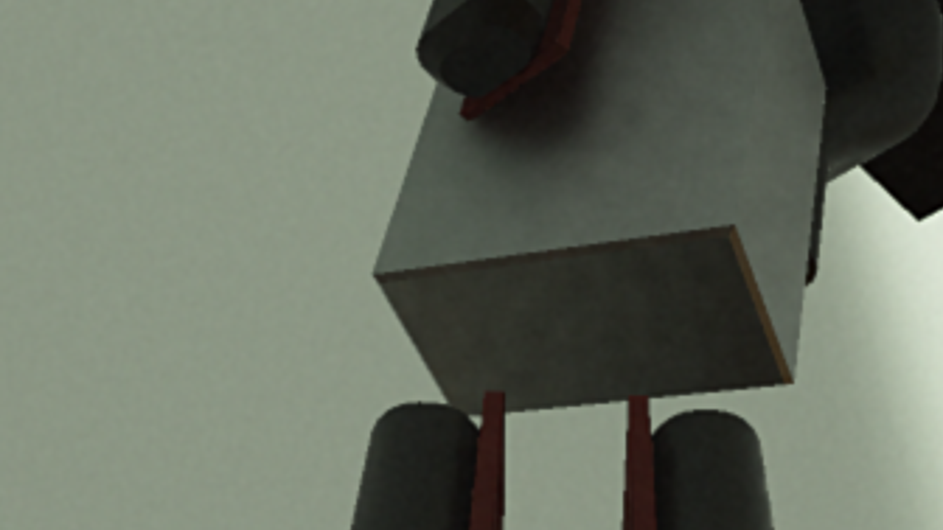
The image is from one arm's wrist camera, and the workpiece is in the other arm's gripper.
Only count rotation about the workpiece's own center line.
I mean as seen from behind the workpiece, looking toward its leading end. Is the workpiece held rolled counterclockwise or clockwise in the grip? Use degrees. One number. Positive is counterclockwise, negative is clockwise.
26

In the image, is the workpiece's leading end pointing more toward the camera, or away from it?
toward

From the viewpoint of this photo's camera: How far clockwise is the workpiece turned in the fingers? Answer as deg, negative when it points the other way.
26

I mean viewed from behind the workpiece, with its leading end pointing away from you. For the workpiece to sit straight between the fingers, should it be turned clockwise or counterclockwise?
clockwise
